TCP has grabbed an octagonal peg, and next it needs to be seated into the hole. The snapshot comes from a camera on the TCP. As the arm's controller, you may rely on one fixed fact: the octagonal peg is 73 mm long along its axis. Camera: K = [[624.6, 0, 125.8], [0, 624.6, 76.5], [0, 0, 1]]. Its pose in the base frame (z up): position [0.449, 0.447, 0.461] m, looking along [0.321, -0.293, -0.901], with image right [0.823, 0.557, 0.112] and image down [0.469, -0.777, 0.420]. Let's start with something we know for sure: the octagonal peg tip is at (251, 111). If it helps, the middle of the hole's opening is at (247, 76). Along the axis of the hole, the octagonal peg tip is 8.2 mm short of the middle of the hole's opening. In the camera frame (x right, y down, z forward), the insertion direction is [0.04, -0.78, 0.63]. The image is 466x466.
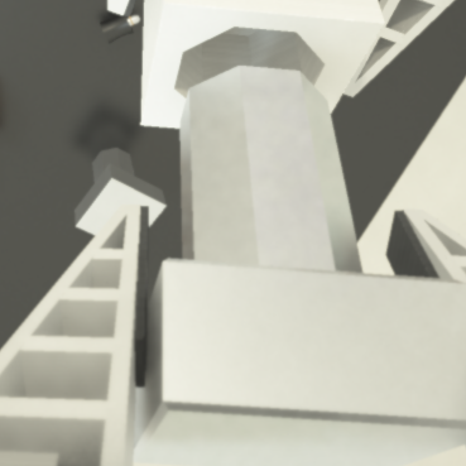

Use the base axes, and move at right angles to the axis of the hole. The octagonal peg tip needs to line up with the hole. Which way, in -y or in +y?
+y

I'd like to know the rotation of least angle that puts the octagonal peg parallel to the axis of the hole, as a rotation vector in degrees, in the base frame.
[0, 0, 0]

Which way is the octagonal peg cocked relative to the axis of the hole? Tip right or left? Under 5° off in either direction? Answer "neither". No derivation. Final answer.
neither

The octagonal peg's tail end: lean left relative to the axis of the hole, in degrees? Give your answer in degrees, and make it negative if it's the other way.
0

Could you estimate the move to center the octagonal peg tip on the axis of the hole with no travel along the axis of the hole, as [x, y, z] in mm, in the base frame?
[-2.6, 2.0, 1.4]

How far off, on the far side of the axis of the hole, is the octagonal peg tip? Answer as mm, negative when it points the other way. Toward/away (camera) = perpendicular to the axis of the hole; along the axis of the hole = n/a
3.5

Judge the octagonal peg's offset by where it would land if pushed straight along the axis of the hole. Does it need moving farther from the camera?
No.

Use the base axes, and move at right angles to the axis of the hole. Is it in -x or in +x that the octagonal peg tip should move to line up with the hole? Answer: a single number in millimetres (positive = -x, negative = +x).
2.6

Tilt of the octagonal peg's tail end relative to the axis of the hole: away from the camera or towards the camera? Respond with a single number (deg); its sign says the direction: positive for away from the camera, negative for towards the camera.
0
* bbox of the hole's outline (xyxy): [175, 27, 322, 118]
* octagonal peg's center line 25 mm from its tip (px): (261, 202)
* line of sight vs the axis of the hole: 51°
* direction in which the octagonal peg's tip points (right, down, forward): [0.04, -0.77, 0.63]
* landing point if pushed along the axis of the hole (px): (248, 85)
